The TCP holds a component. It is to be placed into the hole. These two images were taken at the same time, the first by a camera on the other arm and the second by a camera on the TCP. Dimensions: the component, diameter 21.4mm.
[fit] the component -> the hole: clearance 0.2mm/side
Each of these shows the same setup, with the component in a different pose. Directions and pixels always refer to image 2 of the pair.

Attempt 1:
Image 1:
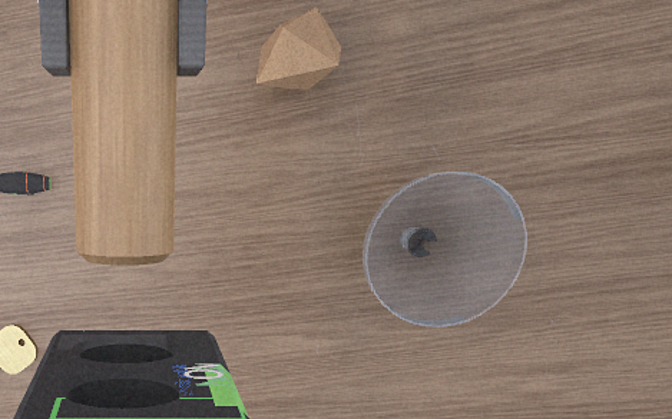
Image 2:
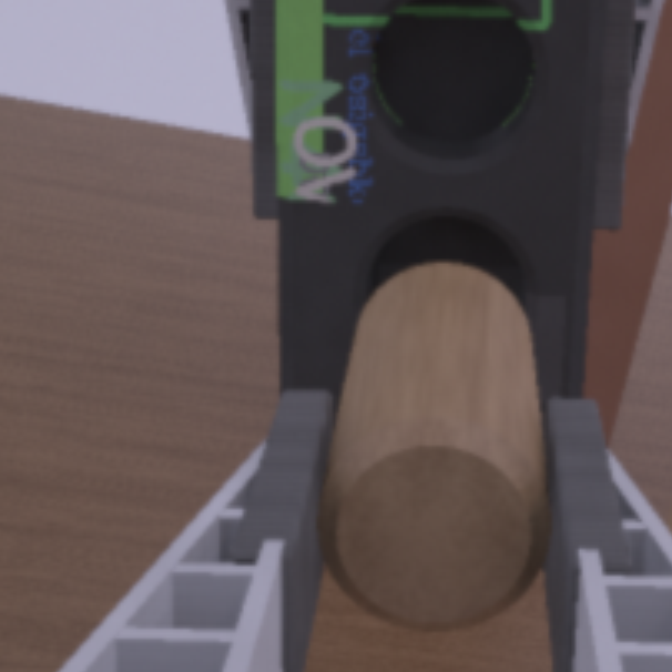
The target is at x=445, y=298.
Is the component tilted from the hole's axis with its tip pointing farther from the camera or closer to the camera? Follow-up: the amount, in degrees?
0 deg
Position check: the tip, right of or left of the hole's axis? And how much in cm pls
0.00 cm
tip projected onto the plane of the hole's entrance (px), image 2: x=445, y=298
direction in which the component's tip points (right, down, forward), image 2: [0.01, -0.34, 0.94]

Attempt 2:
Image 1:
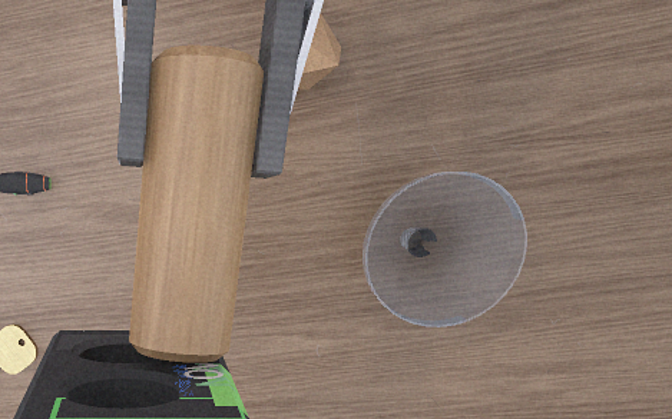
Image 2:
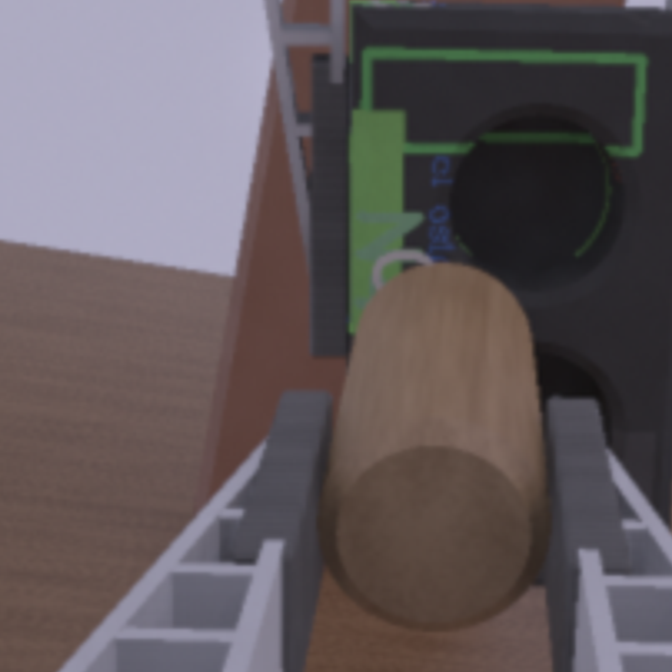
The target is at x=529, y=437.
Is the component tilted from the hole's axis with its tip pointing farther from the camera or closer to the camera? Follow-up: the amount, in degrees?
2 deg closer
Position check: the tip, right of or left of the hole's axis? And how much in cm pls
0.61 cm left
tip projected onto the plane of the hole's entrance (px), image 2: x=442, y=339
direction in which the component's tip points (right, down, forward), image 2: [0.01, -0.34, 0.94]

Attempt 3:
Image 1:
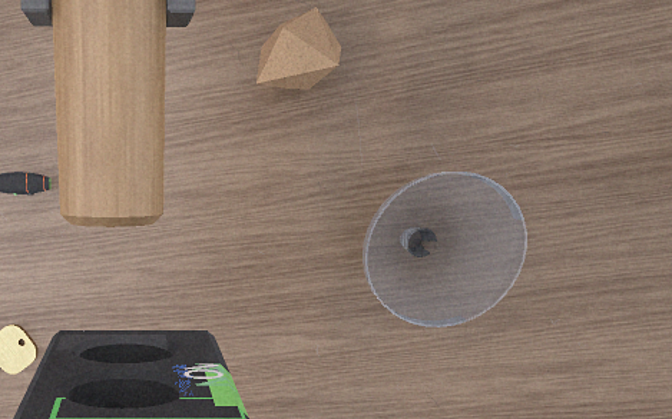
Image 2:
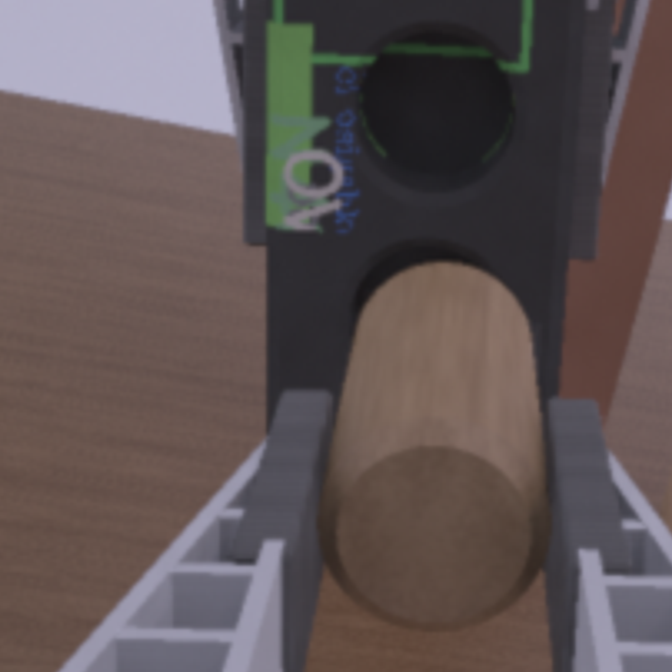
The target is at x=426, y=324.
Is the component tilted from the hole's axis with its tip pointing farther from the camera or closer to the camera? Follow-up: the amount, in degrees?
0 deg
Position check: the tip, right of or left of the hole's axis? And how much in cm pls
0.24 cm right
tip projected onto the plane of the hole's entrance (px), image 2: x=446, y=281
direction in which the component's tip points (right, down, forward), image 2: [0.01, -0.34, 0.94]
